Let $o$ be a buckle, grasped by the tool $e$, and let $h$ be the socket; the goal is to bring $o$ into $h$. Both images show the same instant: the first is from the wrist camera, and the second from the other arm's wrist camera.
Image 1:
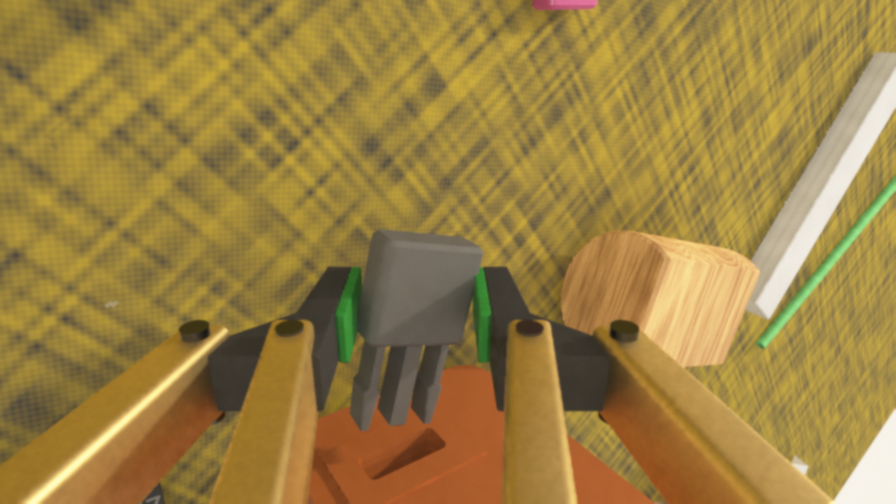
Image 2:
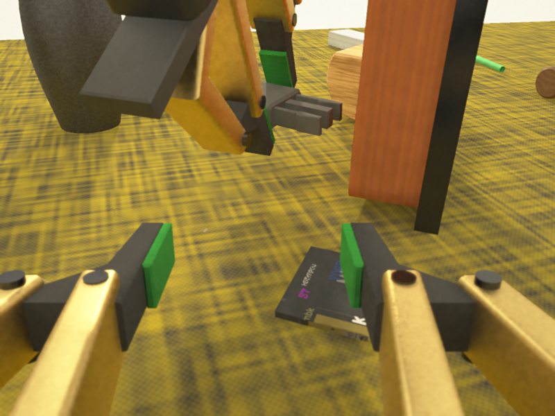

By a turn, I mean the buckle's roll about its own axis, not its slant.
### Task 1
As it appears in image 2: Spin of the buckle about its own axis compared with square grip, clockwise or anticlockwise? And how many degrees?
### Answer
clockwise, 29°
